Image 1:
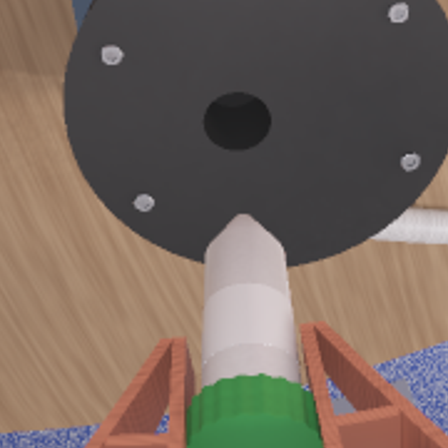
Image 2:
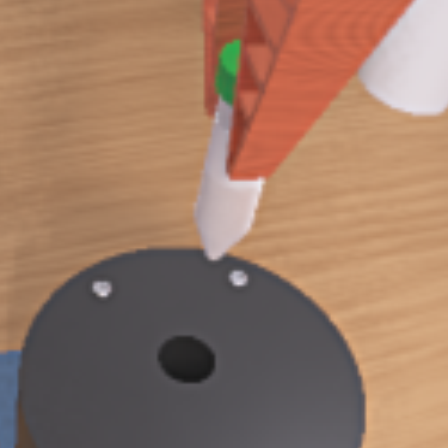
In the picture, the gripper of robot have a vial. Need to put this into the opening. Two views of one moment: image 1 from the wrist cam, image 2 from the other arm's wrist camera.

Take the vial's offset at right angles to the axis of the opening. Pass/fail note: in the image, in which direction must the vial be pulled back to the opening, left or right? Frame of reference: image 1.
Right
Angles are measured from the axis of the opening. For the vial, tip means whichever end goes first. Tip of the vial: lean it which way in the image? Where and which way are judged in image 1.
Left
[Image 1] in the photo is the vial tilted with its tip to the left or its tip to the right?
right
